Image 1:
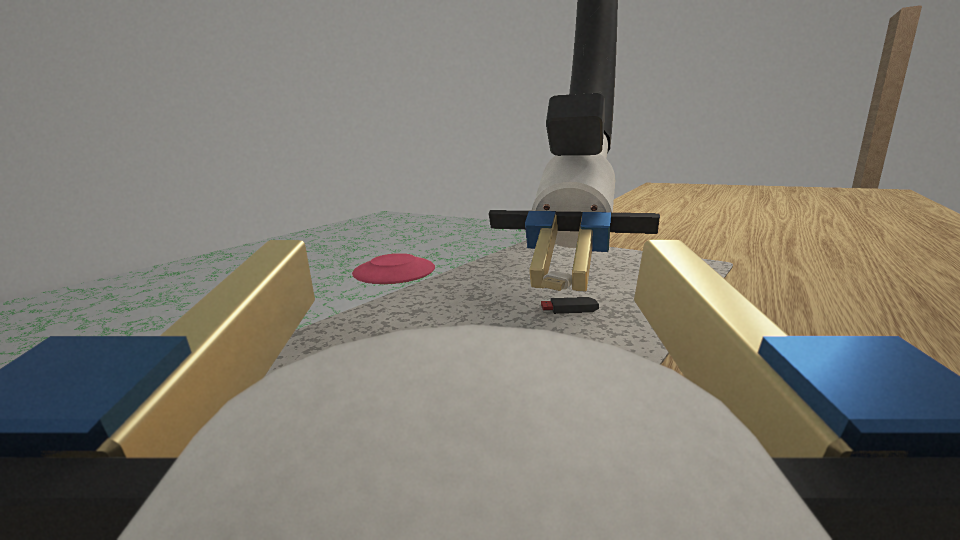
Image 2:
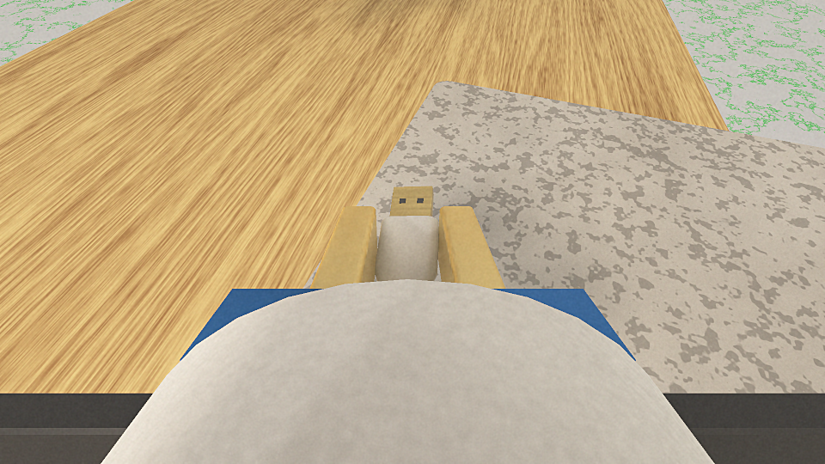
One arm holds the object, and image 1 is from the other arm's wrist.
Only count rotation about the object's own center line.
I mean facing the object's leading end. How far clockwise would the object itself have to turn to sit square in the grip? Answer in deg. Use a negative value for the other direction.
-8
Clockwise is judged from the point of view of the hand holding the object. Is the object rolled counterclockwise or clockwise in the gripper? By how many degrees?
8° counterclockwise
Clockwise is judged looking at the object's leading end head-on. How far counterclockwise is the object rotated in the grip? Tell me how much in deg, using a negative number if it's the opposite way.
-8
